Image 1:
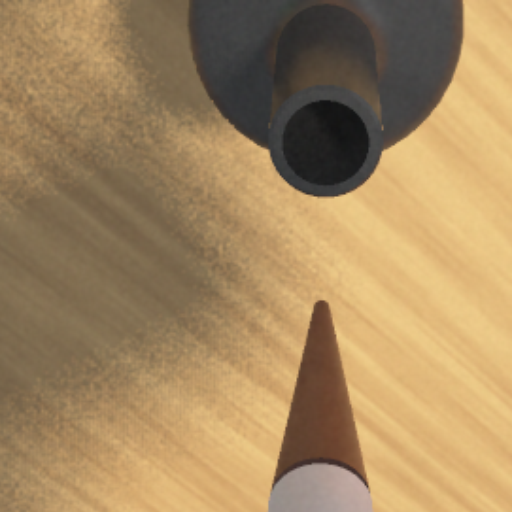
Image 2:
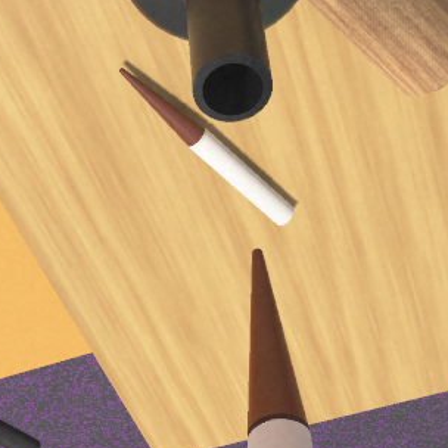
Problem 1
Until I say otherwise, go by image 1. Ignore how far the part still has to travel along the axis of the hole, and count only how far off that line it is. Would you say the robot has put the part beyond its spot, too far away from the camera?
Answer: Yes
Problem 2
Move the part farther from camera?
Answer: No
